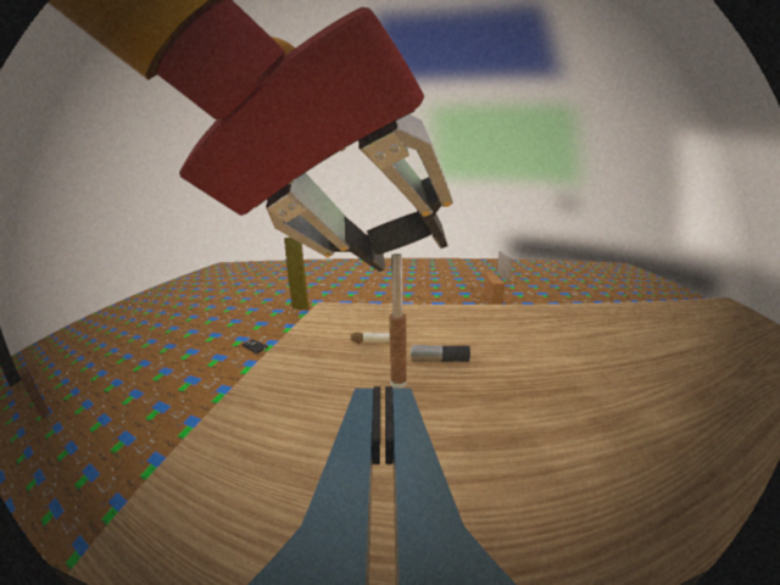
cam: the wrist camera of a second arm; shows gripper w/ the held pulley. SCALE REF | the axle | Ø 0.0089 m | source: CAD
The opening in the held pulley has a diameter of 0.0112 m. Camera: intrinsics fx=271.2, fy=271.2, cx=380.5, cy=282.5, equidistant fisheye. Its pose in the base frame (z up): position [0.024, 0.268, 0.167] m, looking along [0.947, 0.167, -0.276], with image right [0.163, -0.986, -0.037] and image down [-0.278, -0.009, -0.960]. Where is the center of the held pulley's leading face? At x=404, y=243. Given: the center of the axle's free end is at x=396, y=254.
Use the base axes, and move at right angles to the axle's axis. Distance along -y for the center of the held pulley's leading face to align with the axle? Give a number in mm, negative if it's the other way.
-6.6
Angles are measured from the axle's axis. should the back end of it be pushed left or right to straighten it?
right
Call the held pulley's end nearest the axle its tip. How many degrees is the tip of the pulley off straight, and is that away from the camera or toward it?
4°, toward the camera
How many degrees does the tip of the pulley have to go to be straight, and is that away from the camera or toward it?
4°, away from the camera
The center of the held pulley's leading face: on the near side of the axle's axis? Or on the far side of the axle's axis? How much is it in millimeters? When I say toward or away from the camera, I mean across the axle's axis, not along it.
Unclear from this view: somewhere between 14.0 mm to the near side and 9.0 mm to the far side. A closer look or another angle would help.
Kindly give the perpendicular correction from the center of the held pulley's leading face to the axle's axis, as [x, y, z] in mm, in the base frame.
[-0.5, 6.6, 0.0]
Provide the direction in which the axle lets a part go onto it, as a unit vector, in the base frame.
[0.00, 0.00, -1.00]
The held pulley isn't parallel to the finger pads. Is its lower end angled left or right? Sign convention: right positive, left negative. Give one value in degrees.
-2
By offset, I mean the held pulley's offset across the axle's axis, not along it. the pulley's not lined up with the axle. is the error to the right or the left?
to the right
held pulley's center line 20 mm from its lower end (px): x=395, y=220
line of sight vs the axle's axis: 80°
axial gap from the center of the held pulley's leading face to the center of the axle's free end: 8.5 mm
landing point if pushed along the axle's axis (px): x=404, y=254
